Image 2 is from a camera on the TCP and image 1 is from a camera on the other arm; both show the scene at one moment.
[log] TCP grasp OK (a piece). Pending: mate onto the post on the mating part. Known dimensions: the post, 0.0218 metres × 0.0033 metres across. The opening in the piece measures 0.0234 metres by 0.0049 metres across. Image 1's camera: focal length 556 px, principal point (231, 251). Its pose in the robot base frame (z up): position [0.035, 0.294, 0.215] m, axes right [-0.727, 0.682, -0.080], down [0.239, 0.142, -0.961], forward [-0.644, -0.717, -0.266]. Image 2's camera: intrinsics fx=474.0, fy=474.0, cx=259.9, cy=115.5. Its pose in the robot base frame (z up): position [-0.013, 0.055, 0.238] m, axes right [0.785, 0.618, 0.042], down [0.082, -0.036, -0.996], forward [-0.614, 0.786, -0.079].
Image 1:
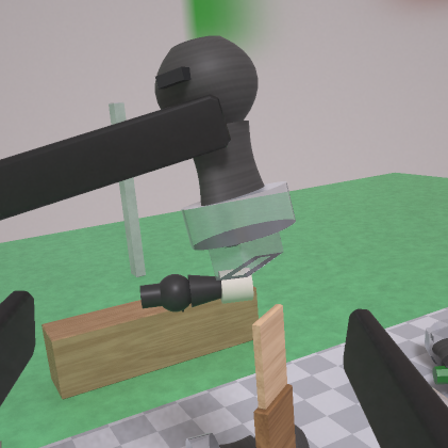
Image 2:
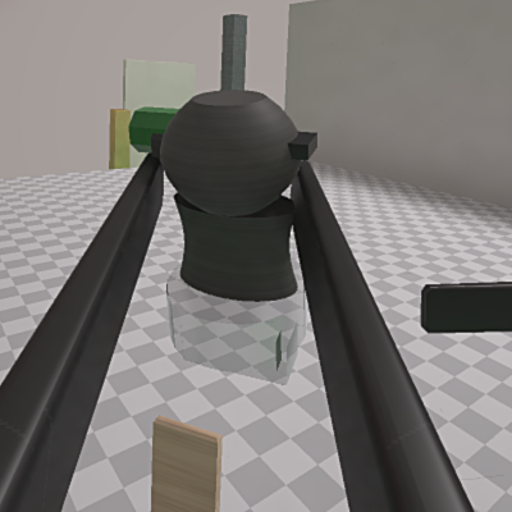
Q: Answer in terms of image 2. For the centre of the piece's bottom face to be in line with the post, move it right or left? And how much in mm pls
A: left, 15.0 mm
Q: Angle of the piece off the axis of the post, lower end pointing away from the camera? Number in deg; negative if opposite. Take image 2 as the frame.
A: 10.1
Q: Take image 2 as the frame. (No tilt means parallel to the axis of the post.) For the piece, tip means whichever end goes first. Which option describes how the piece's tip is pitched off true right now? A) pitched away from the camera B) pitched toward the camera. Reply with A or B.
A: A
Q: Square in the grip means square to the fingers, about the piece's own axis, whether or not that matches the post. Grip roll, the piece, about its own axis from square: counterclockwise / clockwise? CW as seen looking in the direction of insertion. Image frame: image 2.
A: clockwise
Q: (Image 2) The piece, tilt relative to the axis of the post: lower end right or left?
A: right
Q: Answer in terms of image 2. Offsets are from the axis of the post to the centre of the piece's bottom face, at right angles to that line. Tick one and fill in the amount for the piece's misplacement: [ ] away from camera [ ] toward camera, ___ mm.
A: Toward camera, 4.0 mm
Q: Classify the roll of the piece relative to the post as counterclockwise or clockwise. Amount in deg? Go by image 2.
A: counterclockwise, 0.7°
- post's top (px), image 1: (267, 312)
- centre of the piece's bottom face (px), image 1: (251, 265)
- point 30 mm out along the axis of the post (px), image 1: (263, 239)
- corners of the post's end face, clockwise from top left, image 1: (254, 322), (276, 303), (280, 304), (258, 322)
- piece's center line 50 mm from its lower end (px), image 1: (216, 126)
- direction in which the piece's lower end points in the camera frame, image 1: [0.25, 0.95, 0.17]
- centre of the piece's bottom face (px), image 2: (240, 356)
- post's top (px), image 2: (187, 426)
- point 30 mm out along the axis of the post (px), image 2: (190, 330)
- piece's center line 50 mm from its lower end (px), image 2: (233, 198)
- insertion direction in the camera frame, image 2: [-0.04, 1.00, 0.08]
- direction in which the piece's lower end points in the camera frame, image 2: [0.03, 0.97, 0.26]
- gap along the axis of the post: 24.3 mm
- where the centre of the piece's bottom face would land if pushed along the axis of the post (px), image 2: (237, 435)
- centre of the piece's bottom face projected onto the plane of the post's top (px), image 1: (256, 328)
